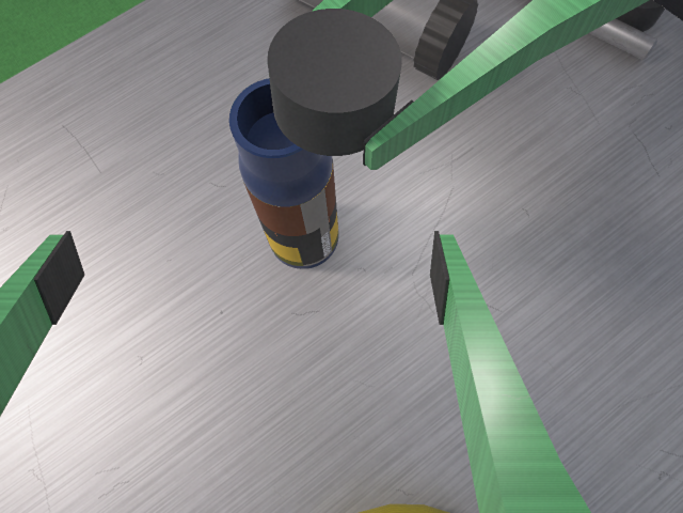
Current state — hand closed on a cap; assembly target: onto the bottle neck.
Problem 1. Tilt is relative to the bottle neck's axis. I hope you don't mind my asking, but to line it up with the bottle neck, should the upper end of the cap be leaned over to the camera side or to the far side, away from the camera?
Camera side
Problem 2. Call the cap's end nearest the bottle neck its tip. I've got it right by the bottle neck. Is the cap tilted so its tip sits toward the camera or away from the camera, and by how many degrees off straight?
Tip toward the camera, 5.0°
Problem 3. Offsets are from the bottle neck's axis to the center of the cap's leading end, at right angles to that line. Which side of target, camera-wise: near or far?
Near.
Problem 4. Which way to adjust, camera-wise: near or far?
Far.
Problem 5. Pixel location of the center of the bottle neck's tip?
(275, 115)
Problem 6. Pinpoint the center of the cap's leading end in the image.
(334, 106)
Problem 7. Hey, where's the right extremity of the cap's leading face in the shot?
(393, 99)
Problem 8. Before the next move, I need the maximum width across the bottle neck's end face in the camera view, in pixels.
89 px
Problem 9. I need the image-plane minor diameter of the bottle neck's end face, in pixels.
77 px
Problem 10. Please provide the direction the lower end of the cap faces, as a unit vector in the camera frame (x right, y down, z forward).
[-0.03, 0.41, 0.91]
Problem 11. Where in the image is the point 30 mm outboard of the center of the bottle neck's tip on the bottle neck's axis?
(257, 43)
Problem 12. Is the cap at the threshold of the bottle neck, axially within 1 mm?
no
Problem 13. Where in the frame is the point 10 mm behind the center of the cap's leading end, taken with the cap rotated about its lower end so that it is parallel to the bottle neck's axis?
(332, 82)
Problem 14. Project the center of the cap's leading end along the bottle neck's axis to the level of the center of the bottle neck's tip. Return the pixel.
(335, 129)
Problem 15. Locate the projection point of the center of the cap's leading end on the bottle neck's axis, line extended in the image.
(269, 91)
